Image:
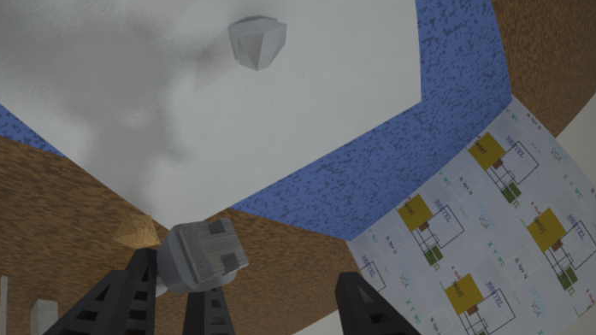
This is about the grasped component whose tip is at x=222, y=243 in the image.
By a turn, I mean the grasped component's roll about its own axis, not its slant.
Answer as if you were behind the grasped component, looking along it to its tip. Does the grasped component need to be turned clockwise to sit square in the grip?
No
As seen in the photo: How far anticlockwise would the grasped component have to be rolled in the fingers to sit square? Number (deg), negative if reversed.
-20
